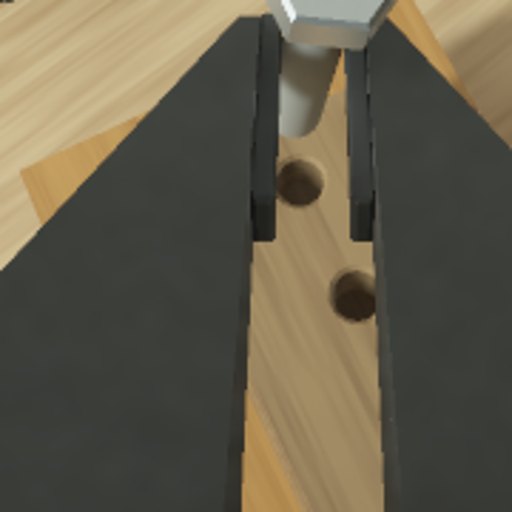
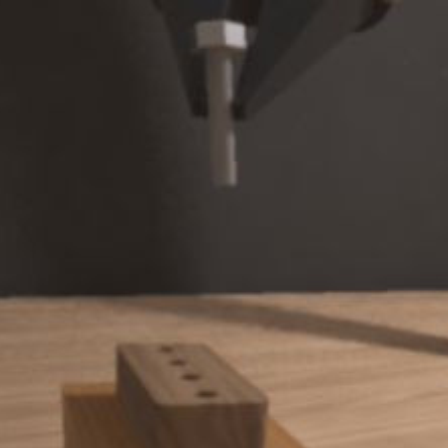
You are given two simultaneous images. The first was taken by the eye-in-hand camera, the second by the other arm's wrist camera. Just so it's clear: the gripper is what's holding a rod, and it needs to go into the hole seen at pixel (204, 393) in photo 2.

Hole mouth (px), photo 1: [300, 181]
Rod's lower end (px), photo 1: [293, 111]
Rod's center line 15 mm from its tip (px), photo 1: [308, 57]
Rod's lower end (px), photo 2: [224, 184]
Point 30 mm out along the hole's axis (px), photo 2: [209, 288]
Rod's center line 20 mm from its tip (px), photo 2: [220, 101]
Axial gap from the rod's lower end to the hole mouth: 56 mm
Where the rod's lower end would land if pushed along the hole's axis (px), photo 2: [212, 383]
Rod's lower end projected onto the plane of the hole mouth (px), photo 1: [297, 260]
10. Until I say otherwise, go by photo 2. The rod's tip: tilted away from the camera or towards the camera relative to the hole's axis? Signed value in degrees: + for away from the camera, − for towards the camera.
-1
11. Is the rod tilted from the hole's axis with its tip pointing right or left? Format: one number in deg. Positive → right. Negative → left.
7
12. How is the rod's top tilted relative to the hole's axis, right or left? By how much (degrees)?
7° left
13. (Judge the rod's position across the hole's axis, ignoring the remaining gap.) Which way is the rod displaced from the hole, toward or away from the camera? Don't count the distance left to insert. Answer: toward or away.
away
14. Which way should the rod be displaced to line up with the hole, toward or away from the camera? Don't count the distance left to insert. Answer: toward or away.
toward
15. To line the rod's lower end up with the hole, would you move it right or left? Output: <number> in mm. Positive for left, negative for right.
2
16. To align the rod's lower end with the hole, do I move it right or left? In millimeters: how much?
2 mm left
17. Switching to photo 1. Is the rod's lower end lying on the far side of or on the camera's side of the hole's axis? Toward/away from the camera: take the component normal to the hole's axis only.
Camera's side
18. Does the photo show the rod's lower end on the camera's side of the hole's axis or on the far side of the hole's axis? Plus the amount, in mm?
11 mm to the camera's side
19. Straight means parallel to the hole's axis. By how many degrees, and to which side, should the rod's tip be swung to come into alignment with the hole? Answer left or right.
7 degrees, right
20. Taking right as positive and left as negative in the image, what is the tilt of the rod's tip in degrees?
-7°
